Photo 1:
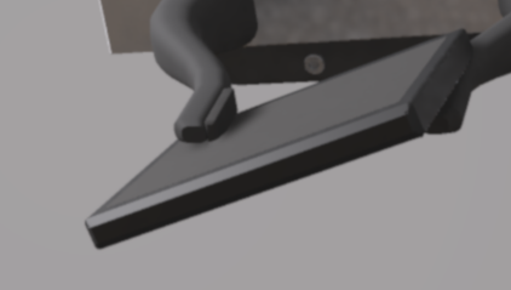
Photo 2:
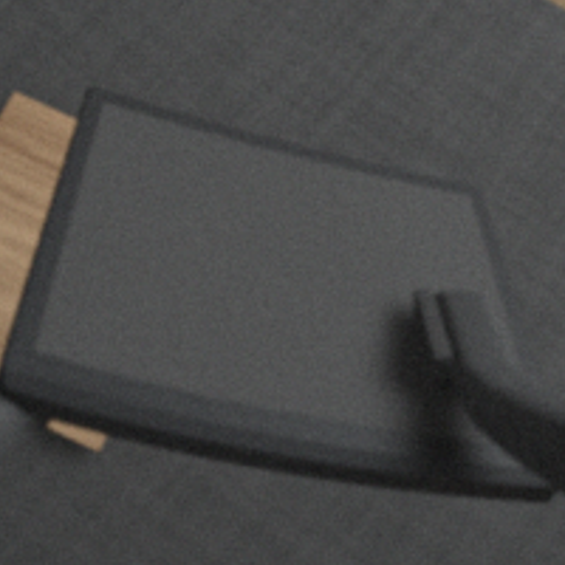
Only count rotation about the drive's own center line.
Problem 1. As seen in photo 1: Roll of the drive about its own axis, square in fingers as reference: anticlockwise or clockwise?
anticlockwise
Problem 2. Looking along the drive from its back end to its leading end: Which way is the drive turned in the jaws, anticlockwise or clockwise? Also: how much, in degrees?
clockwise, 17.6°
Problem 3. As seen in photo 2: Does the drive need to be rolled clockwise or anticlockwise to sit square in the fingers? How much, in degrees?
anticlockwise, 17.6°
